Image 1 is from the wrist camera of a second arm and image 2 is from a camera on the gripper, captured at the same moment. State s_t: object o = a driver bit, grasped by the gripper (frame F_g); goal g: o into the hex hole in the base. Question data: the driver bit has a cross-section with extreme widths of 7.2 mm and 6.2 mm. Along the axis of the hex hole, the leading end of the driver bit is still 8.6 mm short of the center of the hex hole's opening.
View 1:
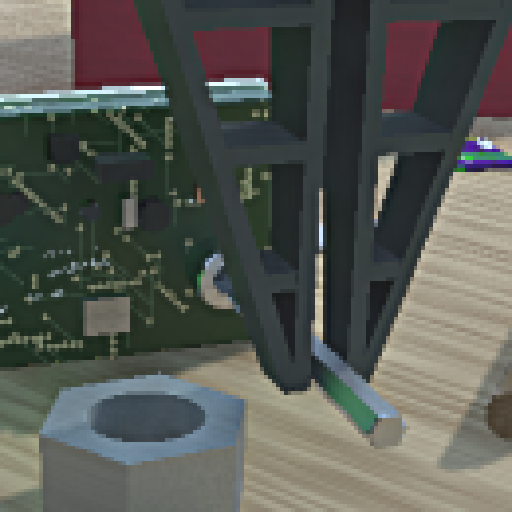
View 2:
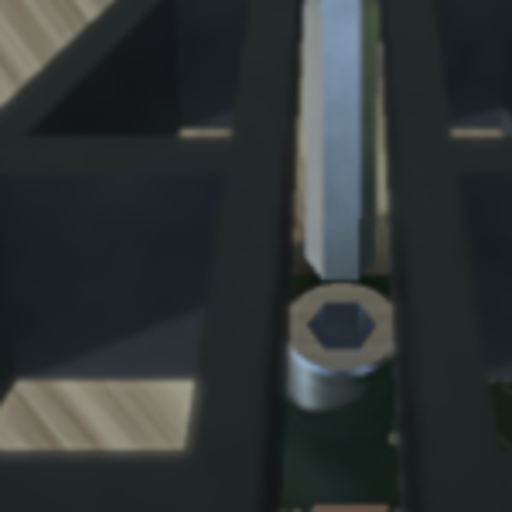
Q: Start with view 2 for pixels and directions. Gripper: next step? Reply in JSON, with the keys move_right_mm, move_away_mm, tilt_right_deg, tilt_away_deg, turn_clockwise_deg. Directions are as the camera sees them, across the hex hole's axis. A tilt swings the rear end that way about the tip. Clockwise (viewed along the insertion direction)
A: {"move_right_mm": 0.1, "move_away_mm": 0.0, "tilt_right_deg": 0, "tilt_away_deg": 0, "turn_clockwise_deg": 0}
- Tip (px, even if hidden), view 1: [243, 293]
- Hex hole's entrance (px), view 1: [228, 279]
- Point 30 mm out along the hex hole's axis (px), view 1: [282, 330]
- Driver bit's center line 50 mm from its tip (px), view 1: [344, 389]
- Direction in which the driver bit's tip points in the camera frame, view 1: [-0.36, -0.32, 0.88]
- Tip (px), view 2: [340, 260]
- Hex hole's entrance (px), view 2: [341, 325]
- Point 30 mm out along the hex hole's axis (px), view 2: [341, 83]
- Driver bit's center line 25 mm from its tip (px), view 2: [341, 51]
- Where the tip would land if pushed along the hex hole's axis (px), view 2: [340, 325]
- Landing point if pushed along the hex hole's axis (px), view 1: [229, 279]
